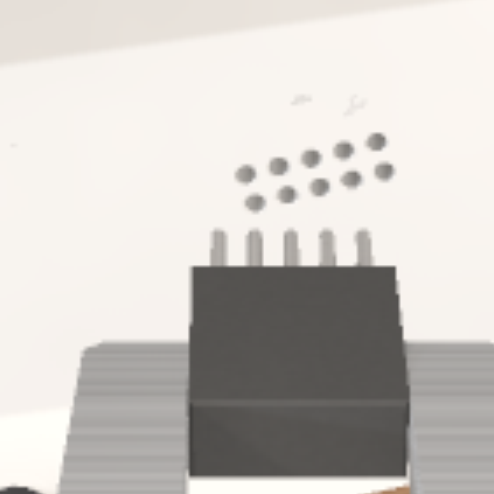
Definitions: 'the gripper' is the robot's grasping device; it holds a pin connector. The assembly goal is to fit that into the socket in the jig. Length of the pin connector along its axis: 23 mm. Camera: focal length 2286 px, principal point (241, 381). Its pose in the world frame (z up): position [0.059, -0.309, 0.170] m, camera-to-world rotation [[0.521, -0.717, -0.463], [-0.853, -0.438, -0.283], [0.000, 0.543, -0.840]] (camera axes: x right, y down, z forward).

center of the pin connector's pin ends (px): (290, 250)
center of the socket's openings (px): (315, 174)
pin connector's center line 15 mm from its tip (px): (295, 368)
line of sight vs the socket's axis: 27.7 degrees
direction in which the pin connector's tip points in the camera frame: [0.00, -0.56, 0.83]
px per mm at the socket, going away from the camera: 11.7
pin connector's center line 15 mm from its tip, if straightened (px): (294, 364)
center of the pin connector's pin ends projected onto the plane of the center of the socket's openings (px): (287, 163)
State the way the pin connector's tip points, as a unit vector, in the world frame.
[0.02, 0.01, -1.00]
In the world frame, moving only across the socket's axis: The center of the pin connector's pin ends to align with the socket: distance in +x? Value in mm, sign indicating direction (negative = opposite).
0.4
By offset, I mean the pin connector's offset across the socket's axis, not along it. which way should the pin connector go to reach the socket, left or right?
right
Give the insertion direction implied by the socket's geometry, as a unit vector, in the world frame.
[0.00, 0.00, -1.00]
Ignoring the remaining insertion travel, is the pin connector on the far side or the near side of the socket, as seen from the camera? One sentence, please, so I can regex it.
It is on the near side.
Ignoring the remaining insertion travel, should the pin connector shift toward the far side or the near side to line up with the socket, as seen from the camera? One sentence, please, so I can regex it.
It should shift toward the far side.
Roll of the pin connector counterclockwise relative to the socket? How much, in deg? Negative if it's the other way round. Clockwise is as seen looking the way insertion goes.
-15.5
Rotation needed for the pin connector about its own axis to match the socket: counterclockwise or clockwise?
counterclockwise
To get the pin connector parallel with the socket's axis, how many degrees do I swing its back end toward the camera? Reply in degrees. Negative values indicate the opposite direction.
1.2
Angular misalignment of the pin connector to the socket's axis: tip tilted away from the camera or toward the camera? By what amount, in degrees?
1.2 degrees toward
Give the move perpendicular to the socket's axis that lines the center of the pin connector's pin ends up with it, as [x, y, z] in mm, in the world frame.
[0.4, -2.3, 0.0]
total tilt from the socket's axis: 1.2 degrees
